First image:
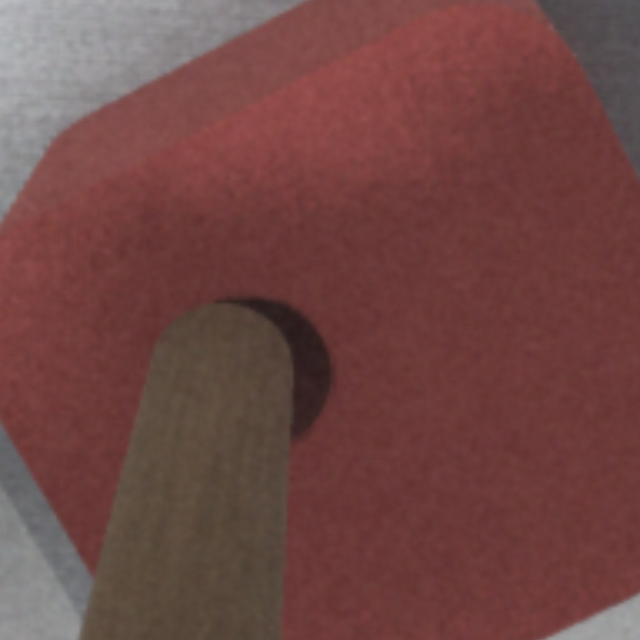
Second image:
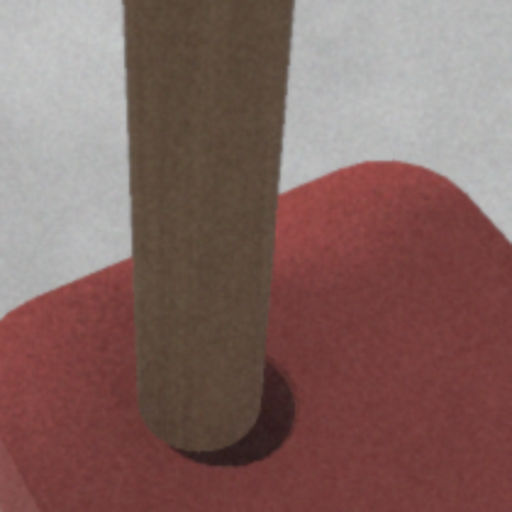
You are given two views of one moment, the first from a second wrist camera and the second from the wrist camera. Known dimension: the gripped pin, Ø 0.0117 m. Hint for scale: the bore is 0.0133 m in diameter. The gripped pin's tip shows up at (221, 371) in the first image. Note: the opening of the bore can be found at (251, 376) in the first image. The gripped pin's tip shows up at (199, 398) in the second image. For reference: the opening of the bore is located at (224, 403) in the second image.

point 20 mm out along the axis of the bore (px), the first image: (241, 469)
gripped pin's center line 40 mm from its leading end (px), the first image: (189, 586)
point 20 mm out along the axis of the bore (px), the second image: (231, 271)
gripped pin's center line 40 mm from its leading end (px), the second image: (206, 93)
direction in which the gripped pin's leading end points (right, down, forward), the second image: [0.03, 0.62, 0.79]
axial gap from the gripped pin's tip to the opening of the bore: 0.2 mm
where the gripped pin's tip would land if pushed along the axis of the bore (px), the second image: (199, 399)
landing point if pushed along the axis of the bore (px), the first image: (222, 370)

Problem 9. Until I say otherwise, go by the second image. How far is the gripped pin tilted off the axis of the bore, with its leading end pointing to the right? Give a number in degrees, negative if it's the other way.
0.0

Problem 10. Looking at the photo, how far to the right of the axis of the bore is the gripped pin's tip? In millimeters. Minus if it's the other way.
-2.4

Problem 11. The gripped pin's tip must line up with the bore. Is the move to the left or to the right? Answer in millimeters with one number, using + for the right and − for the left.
2.4
